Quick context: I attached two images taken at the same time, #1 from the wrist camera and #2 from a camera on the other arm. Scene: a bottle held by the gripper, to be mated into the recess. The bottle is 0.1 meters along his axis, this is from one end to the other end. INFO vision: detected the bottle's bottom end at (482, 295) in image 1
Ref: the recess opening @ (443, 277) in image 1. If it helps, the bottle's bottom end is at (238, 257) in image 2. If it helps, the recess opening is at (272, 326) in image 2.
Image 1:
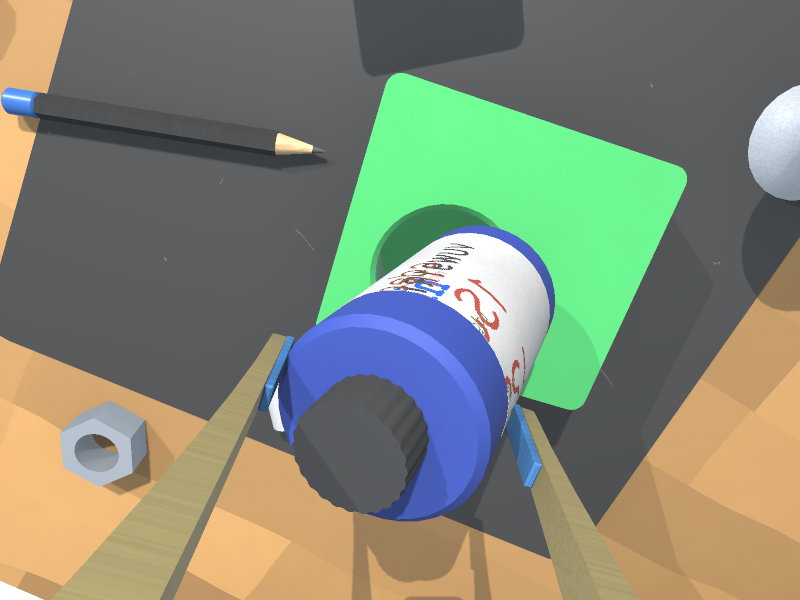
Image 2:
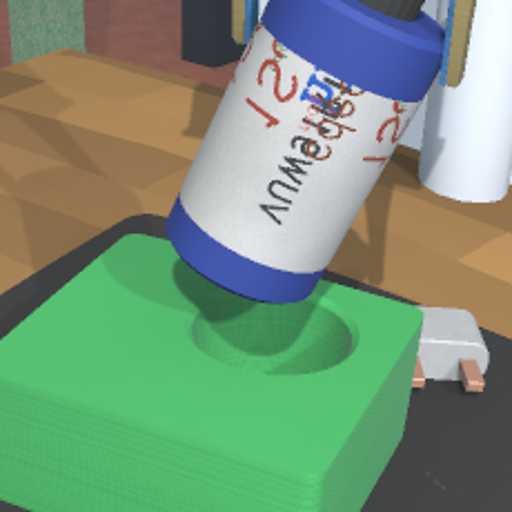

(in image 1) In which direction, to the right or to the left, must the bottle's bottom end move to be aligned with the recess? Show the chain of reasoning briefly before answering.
Leading end at (482, 295), recess at (443, 277)
Gap along the axis ≈ 23.2 mm
Pushed straight in, it lands at (474, 275)
Its miss has a component of 30.8 px to the right
Scale that way ≈ 2.77 px/mm
Offset = 30.8 / 2.77 = 11.1 mm
Answer: left
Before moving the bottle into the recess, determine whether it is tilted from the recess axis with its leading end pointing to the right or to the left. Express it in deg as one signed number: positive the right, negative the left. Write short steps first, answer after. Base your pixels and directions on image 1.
Leading end at (482, 295)
50 mm back along its center line: (433, 354)
If it were straight, that would be at (505, 358)
The difference has a component of 68.3 px to the left
At about 3.94 px/mm, that's 68.3 / 3.94 = 17.3 mm
Its rear end leans asin(17.3 / 50) = 20° that way, so its leading end points to the right
Answer: 20
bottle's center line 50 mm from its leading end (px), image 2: (311, 116)
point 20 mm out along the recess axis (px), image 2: (276, 269)
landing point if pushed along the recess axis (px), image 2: (235, 323)
